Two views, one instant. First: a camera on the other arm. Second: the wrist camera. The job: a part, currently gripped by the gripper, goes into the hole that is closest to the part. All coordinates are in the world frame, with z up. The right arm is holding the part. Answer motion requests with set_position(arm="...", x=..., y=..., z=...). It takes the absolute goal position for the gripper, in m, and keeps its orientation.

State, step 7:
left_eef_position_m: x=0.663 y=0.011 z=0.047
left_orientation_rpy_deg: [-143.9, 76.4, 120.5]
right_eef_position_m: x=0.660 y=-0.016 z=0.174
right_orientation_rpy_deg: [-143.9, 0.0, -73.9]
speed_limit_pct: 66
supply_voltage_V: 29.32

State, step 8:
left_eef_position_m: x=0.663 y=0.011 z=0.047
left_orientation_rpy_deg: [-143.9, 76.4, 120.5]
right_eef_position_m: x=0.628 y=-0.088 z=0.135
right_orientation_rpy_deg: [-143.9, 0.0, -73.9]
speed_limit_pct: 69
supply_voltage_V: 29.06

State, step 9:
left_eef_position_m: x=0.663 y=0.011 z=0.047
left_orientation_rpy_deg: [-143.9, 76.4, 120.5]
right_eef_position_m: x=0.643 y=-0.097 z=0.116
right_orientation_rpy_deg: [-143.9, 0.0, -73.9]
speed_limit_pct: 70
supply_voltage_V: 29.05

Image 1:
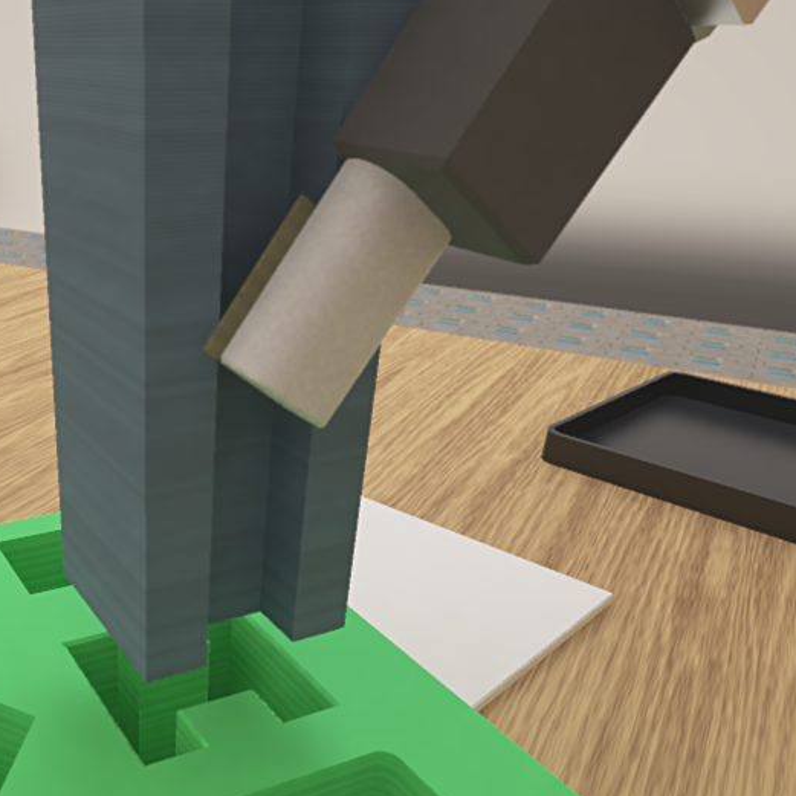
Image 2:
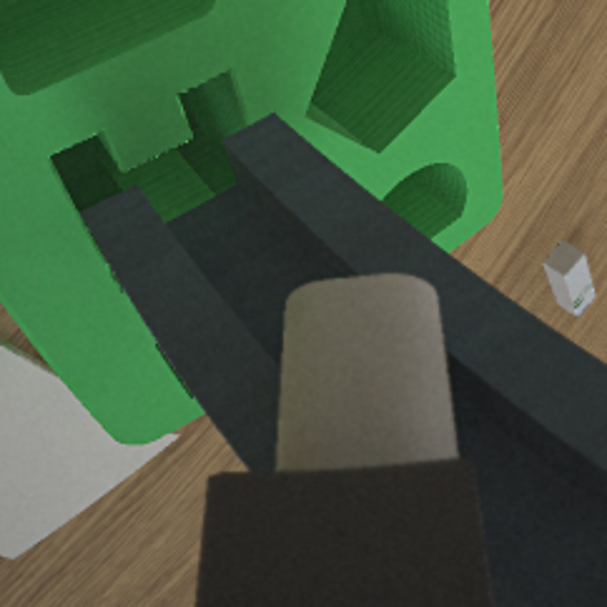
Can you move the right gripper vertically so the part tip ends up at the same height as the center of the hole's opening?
set_position(arm="right", x=0.643, y=-0.097, z=0.100)

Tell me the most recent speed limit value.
70%

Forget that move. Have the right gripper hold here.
set_position(arm="right", x=0.643, y=-0.097, z=0.116)
